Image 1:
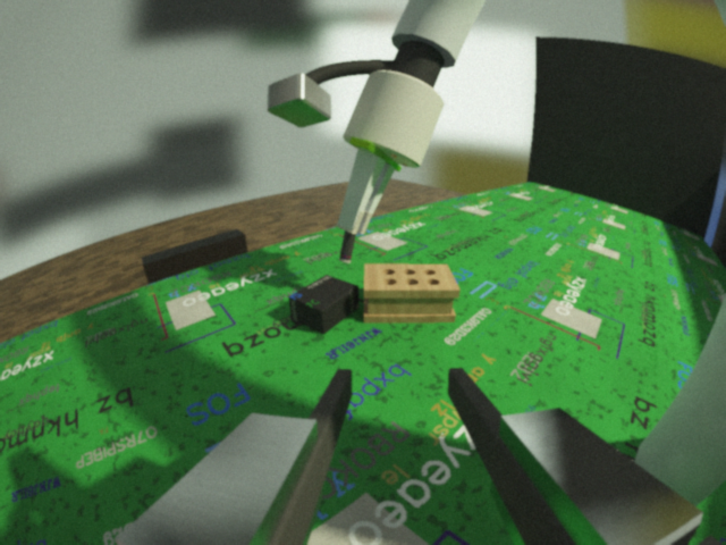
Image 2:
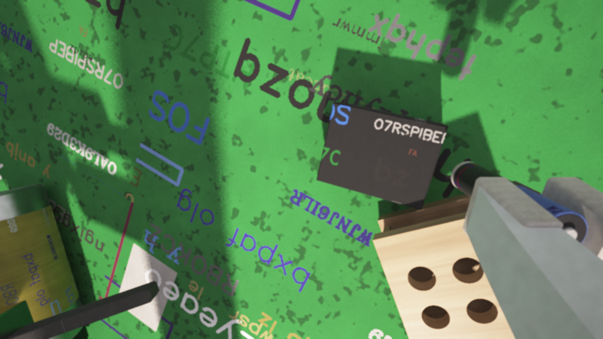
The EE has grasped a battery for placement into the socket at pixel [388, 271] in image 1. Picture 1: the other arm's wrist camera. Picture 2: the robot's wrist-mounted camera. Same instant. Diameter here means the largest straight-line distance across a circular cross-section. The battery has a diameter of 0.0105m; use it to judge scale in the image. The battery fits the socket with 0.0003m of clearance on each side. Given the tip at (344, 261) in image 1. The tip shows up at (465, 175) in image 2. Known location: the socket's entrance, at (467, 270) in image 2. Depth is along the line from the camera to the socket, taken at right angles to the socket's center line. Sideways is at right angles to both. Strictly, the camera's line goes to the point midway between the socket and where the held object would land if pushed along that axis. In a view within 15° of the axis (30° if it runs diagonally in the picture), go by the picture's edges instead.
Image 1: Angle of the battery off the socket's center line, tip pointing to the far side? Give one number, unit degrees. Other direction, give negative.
-15

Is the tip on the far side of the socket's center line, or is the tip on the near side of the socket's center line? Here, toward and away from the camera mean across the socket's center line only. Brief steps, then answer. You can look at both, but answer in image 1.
Image 1: tip at (344, 261), socket at (388, 271)
Image 2: tip at (465, 175), socket at (467, 270)
Let g be the gap along the axis, d the offset away from image 1's camera, and s the offset to the right in image 1
s ≈ -38.2 mm
In image 1 it looks 7.5 mm out along the axis: 0.9 g + 0.44 d + 0.04 s = 7.5
In image 2 it looks 10.2 mm across the axis (right is positive): 1.0 d - 0.01 s = 10.2
Solving: g = 5.2 mm, d = 9.8 mm
Final answer: Far side

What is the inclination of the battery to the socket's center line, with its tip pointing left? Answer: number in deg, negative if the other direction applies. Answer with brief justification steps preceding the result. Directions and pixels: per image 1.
Tip at (344, 261)
20 mm back along its center line: (349, 239)
If it were straight, that would be at (344, 240)
The difference has a component of 4.5 px right
At about 1.16 px/mm, that's 4.5 / 1.16 = 3.9 mm
Its rear end leans asin(3.9 / 20) = 11° that way, so its tip points left
Final answer: 11

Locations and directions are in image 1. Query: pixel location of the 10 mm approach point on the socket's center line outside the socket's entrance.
(389, 261)

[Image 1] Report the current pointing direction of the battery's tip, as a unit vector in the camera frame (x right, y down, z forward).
[-0.20, 0.96, 0.18]

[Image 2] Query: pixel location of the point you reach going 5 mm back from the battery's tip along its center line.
(472, 179)

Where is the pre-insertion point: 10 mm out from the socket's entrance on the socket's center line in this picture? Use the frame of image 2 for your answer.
(472, 284)

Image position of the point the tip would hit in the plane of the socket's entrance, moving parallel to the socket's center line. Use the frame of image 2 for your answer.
(462, 172)

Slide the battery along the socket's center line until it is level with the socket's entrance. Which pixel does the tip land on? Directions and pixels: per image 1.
(344, 266)
